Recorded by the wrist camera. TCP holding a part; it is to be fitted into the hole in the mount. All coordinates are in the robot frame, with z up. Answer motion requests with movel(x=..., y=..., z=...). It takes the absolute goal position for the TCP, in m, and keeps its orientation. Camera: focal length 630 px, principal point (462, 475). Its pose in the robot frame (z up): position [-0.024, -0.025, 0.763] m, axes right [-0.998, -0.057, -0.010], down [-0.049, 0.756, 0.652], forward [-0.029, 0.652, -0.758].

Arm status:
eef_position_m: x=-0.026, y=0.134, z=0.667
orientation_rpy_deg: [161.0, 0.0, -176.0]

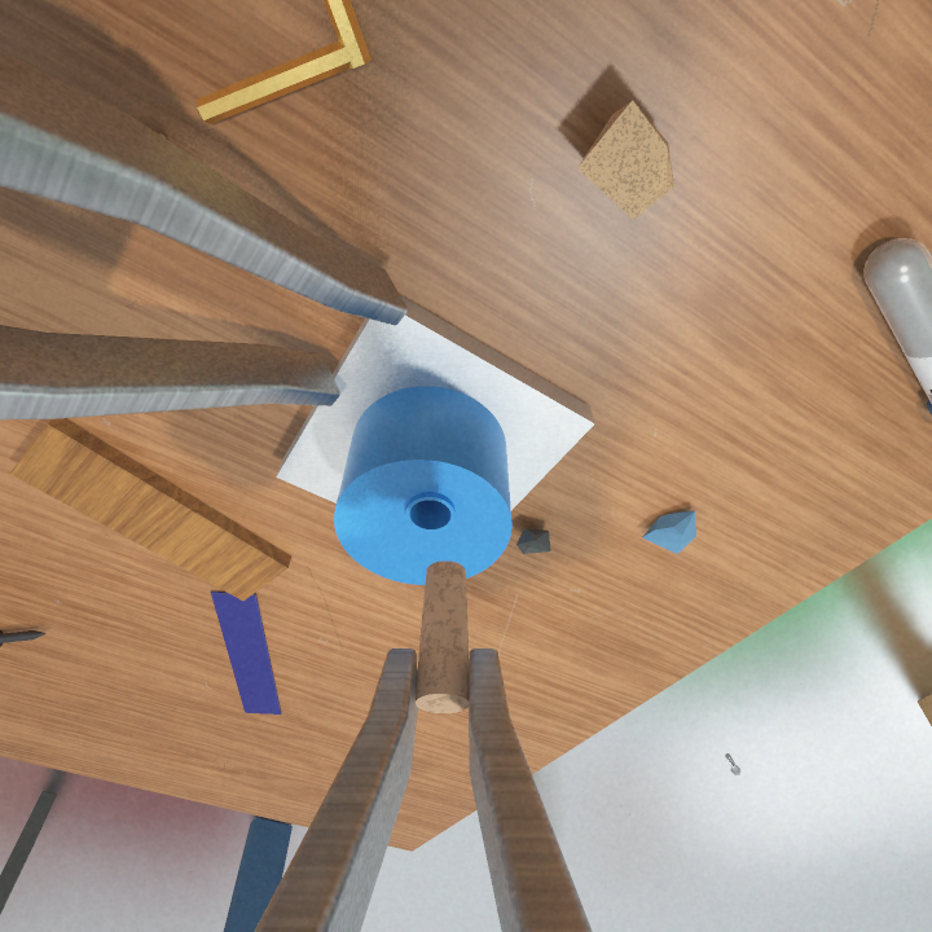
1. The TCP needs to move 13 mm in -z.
movel(x=-0.026, y=0.134, z=0.654)
